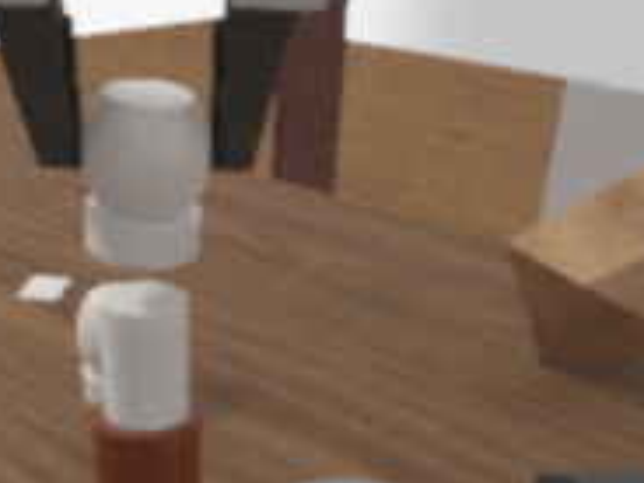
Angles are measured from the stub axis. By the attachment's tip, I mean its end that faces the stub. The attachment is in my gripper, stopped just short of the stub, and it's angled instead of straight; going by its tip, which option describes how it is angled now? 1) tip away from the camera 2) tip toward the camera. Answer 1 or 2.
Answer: 1

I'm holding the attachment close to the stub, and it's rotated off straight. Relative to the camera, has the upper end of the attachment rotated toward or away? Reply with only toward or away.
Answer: toward

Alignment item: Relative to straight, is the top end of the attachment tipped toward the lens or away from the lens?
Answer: The top end is tipped 4° toward the lens.

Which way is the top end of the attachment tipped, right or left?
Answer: It's tipped right.

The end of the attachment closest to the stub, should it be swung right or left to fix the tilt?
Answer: It should be swung right.

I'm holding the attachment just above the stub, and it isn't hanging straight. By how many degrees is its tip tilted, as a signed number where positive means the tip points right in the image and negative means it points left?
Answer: -4°
